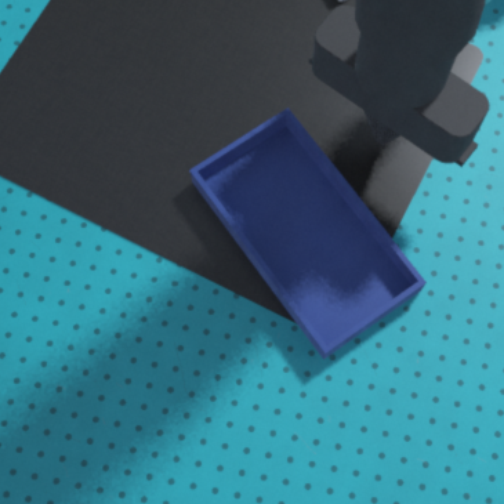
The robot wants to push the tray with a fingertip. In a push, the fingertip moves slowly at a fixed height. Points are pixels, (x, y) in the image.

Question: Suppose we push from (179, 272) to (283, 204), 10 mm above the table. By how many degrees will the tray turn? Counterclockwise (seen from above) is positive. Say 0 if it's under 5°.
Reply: -23
